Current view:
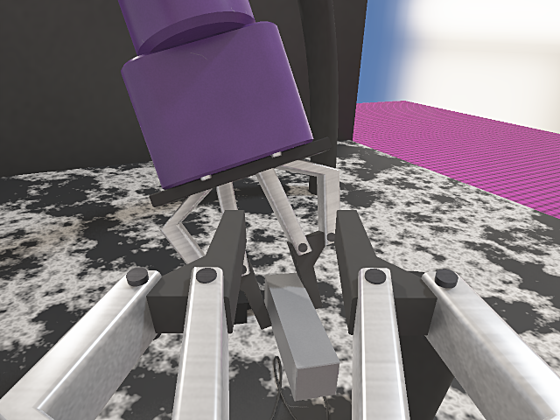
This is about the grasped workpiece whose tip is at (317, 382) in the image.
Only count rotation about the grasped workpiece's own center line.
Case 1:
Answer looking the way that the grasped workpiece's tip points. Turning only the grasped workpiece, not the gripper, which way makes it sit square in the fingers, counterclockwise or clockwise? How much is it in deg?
16° clockwise

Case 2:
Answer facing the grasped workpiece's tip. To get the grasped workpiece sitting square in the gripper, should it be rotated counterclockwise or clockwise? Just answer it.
Counterclockwise
